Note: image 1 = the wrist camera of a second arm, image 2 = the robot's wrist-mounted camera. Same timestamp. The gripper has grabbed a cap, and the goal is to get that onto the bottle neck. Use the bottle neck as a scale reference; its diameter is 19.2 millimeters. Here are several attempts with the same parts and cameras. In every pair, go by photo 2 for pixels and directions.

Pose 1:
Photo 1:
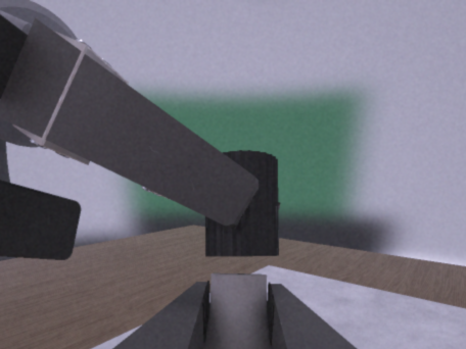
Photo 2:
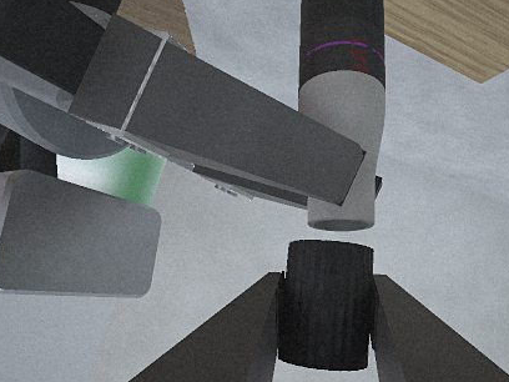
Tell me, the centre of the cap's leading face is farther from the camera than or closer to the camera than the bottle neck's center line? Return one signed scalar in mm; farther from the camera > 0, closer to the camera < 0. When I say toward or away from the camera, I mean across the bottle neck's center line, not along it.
1.9

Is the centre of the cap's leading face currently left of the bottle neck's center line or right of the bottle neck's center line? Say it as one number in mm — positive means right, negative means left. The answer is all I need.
-2.8
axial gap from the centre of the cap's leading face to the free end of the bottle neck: 6.0 mm

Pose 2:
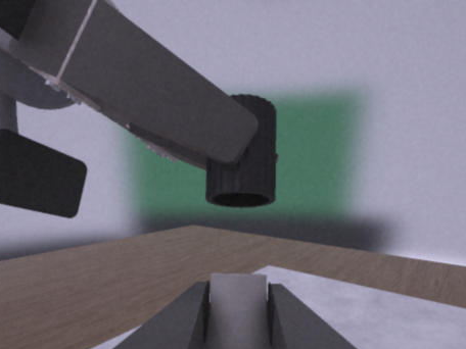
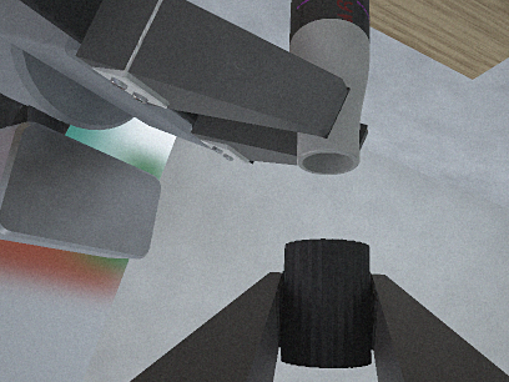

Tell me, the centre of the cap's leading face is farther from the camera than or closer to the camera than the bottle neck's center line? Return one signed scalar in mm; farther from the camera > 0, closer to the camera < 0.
0.0

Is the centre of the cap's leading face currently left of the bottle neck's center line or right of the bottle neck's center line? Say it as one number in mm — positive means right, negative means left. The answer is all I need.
0.0
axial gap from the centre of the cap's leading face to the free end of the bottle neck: 25.6 mm

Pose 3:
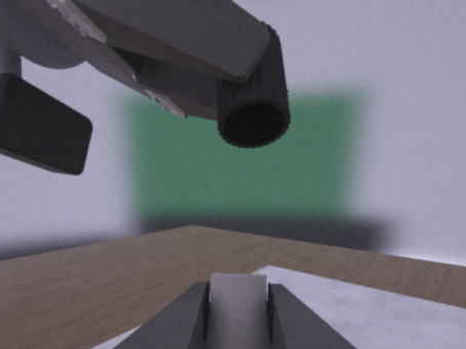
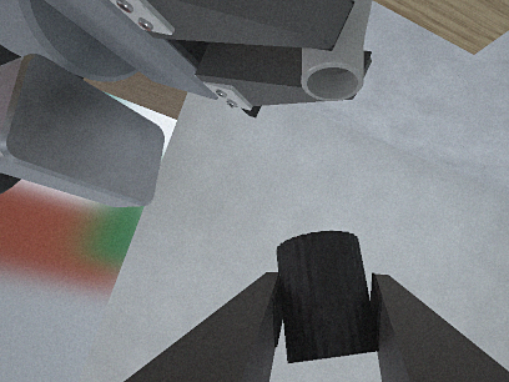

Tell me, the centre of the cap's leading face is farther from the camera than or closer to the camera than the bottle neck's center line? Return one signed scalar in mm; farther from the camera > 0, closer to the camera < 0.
5.8

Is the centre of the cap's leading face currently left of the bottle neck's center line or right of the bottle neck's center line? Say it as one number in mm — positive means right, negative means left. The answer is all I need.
-3.9
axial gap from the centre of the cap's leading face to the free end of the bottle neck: 49.5 mm
